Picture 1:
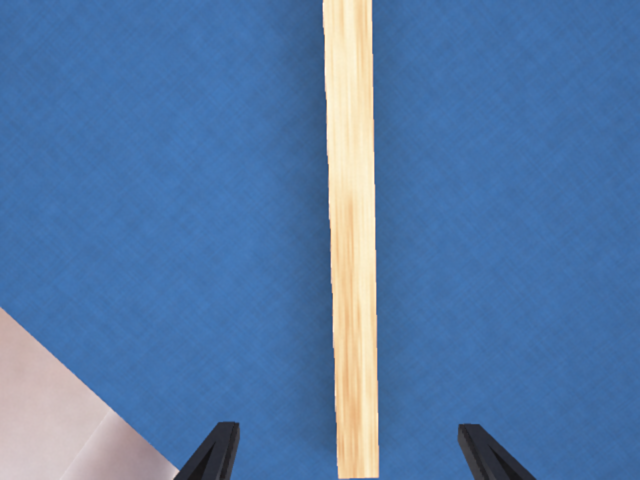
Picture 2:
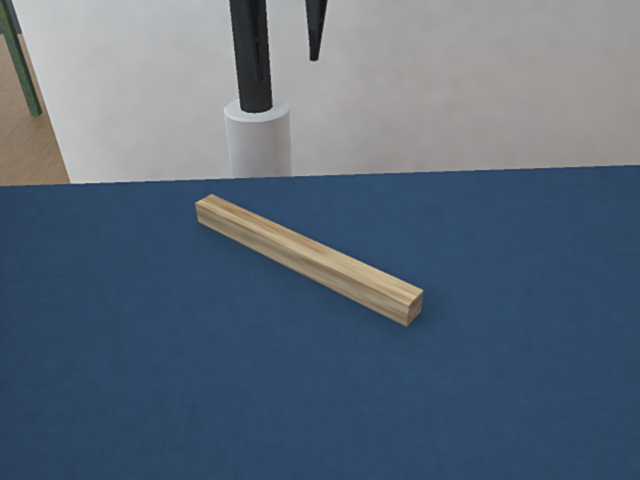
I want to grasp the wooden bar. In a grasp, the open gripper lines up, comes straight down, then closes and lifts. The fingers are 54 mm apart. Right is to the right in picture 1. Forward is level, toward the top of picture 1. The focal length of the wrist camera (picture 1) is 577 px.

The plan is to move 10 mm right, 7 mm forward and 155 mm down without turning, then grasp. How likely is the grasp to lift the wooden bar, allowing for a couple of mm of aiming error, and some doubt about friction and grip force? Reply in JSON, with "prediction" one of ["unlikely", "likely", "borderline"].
{"prediction": "likely"}
